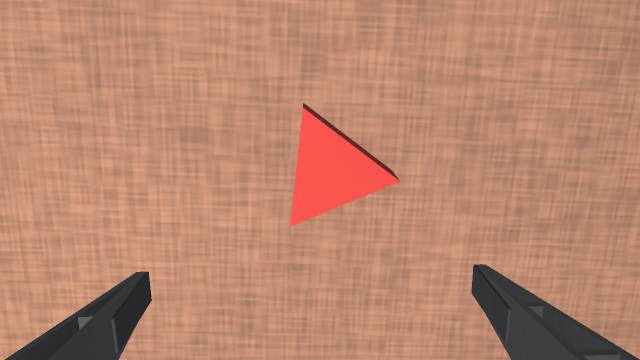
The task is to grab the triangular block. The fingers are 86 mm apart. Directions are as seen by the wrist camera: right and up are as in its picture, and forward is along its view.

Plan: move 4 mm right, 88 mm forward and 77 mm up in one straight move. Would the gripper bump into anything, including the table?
No

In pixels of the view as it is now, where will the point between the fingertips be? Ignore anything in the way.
(324, 70)

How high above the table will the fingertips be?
37 mm

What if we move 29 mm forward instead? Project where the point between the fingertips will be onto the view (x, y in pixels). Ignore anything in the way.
(313, 263)

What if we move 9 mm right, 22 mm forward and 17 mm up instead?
(342, 212)

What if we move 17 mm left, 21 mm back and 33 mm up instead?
(233, 154)
